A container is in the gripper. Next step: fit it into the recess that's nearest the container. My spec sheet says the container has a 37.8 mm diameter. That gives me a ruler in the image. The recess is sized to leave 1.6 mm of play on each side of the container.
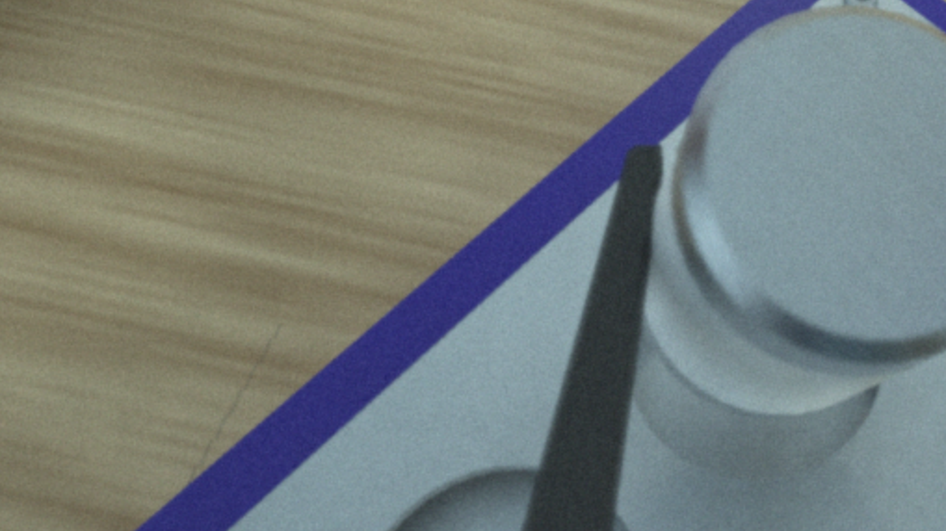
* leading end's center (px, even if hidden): (768, 281)
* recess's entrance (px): (755, 346)
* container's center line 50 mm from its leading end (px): (862, 180)
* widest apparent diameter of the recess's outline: 259 px
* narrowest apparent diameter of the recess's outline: 252 px
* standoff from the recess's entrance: 2.39 cm
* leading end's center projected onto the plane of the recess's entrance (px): (757, 336)
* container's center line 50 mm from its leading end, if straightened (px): (800, 108)
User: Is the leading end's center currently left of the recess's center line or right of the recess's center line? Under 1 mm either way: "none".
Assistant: none
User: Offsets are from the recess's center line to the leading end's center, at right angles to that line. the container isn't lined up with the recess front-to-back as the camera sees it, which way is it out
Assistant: back, away from the camera
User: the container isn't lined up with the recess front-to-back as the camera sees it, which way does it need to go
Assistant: forward, toward the camera
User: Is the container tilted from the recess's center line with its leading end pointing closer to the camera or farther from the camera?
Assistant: farther
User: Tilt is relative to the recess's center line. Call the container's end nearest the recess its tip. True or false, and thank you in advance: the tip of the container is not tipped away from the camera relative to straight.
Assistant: False
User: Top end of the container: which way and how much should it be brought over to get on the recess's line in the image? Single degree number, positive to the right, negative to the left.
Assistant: -9°
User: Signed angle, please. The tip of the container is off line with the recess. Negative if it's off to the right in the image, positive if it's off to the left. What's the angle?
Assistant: 9°
